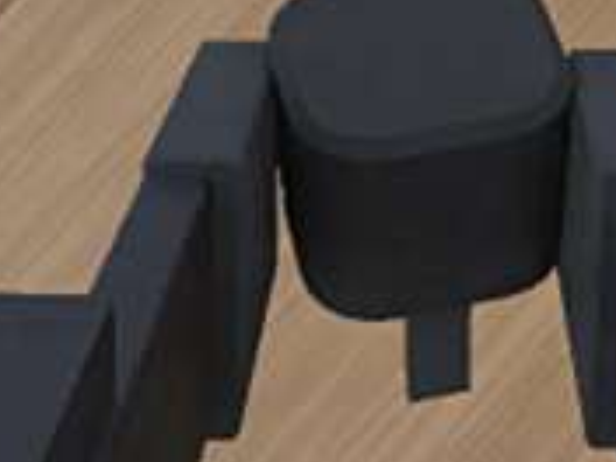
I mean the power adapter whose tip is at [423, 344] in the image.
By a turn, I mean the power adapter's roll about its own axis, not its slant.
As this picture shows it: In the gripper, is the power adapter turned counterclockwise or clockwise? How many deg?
Counterclockwise, 15°
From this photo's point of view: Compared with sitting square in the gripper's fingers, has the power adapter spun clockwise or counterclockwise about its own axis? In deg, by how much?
Counterclockwise, 15°
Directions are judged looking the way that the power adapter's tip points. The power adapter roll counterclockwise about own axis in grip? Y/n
Yes
